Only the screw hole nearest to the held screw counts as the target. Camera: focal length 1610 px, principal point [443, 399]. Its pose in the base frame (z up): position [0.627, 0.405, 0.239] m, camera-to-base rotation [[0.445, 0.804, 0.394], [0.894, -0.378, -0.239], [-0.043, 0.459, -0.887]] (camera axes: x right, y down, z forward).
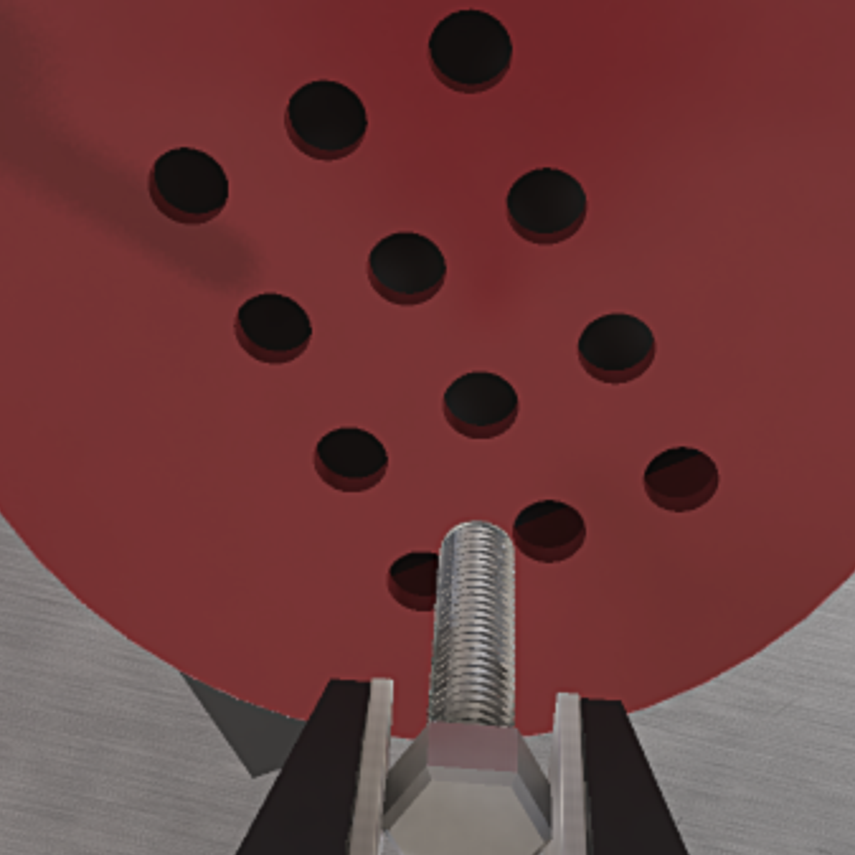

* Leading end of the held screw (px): [477, 550]
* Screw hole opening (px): [480, 405]
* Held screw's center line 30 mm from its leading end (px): [467, 808]
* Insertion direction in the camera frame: [0.04, -0.46, 0.89]
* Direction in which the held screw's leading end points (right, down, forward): [0.04, -0.45, 0.89]
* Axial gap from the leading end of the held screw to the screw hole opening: 24.4 mm
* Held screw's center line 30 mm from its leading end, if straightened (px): [465, 813]
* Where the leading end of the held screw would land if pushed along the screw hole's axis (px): [483, 406]
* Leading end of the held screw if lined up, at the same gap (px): [473, 549]

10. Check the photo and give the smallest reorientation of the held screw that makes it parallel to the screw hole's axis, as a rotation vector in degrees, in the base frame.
[1, 1, 0]

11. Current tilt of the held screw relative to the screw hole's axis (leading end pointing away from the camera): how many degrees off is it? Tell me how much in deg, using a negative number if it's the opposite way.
1

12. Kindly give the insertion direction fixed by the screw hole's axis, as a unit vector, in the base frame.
[0.00, 0.00, -1.00]

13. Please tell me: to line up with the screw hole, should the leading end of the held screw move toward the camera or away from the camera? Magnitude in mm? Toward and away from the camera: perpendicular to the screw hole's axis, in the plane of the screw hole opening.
Toward, 0.1 mm
